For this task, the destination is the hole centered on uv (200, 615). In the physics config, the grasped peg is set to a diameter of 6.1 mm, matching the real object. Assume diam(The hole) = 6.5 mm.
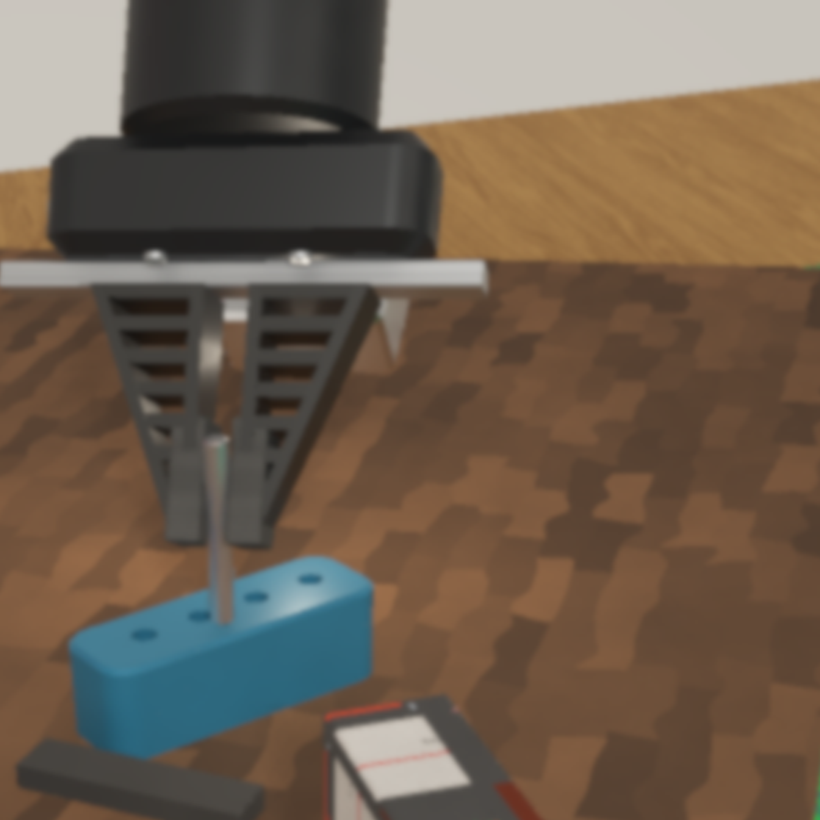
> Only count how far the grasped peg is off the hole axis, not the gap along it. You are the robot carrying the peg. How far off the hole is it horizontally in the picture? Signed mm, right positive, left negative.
+5 mm
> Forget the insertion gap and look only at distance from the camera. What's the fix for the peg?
Move it away from the camera.
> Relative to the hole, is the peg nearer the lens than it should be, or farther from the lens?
Nearer
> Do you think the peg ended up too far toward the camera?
Yes
